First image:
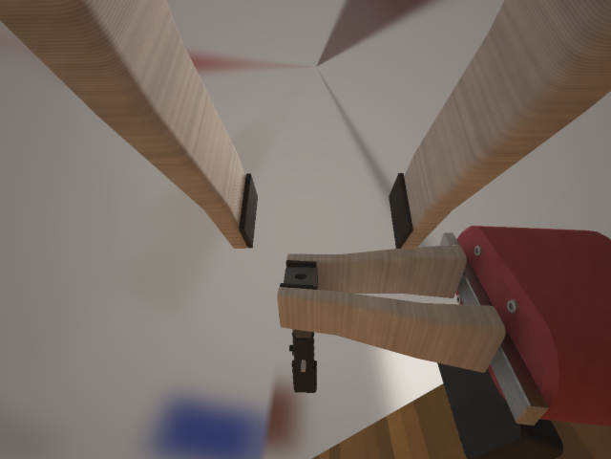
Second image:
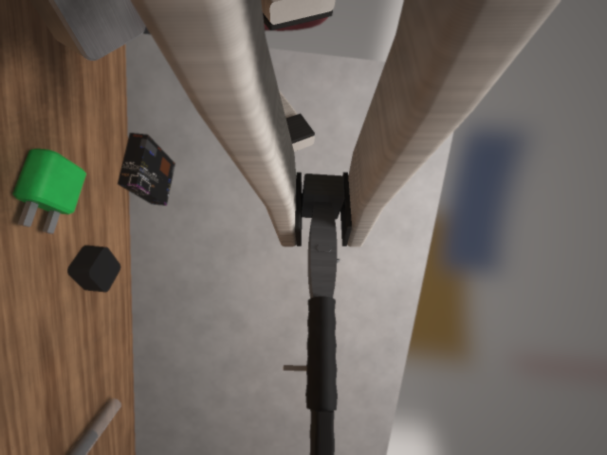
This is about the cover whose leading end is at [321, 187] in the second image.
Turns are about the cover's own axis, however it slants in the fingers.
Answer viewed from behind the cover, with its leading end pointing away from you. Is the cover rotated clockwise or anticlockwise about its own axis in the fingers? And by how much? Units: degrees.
5 deg clockwise
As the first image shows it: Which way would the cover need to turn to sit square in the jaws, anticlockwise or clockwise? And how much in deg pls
5 deg clockwise
